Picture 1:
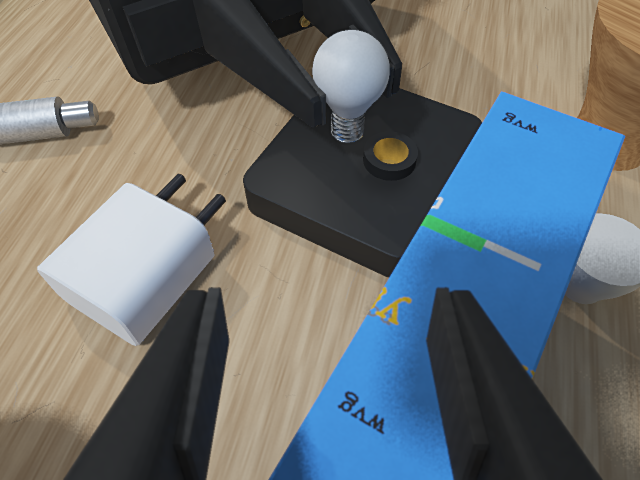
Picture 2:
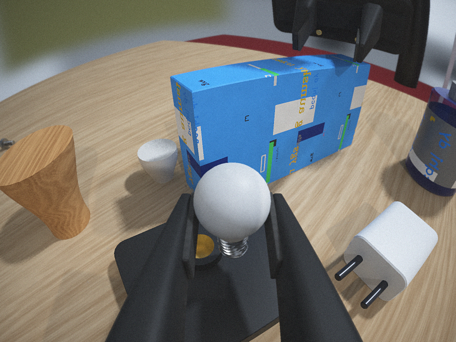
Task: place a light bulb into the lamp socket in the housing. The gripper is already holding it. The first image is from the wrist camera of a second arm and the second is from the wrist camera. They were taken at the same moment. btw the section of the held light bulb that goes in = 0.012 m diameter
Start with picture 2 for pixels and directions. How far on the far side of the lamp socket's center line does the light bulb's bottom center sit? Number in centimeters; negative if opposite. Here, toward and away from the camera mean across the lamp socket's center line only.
-0.93

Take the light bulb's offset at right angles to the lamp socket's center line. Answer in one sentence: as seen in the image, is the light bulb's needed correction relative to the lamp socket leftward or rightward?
Its needed correction is leftward.

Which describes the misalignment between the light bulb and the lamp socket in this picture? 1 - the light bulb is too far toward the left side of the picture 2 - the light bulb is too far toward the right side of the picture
2
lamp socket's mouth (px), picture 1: (391, 150)
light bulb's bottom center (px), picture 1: (347, 131)
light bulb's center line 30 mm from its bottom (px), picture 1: (351, 62)
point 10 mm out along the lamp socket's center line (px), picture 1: (393, 131)
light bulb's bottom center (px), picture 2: (233, 246)
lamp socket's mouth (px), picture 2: (199, 245)
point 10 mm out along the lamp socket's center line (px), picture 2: (197, 233)
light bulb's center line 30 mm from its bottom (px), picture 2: (231, 193)
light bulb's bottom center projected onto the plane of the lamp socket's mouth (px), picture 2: (233, 259)
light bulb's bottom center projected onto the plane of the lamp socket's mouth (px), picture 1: (346, 152)
